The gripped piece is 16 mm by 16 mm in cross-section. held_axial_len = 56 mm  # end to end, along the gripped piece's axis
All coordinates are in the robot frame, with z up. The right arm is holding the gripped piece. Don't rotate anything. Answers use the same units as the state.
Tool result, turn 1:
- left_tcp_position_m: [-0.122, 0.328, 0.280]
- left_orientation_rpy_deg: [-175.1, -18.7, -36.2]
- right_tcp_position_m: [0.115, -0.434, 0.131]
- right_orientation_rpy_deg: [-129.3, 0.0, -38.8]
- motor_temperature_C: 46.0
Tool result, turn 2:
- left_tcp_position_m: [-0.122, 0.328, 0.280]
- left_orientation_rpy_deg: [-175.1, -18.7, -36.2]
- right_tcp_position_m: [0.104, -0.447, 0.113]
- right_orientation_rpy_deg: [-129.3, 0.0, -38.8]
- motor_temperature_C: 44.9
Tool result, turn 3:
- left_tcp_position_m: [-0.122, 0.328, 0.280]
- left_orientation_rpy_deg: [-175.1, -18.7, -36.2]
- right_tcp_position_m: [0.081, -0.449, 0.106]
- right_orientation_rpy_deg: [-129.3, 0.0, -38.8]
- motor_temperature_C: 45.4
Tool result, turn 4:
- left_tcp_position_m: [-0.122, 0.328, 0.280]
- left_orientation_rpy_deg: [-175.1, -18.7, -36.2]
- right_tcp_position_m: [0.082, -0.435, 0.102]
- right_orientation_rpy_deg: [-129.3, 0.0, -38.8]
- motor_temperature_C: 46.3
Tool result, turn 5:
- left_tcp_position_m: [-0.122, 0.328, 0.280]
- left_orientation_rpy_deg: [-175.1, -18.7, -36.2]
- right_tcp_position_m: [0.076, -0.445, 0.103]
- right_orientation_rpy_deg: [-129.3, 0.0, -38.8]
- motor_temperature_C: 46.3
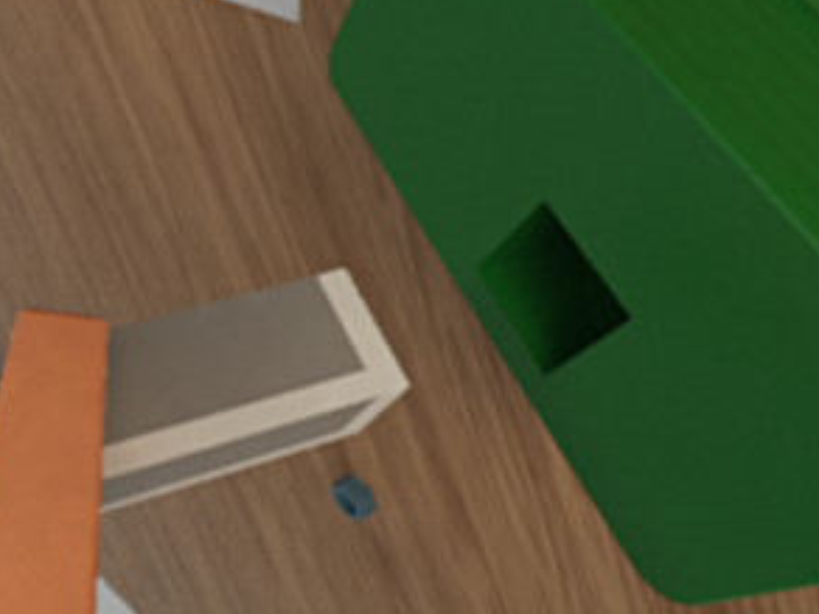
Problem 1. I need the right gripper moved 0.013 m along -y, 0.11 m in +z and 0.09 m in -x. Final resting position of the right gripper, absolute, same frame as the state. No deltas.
[-0.014, -0.458, 0.213]
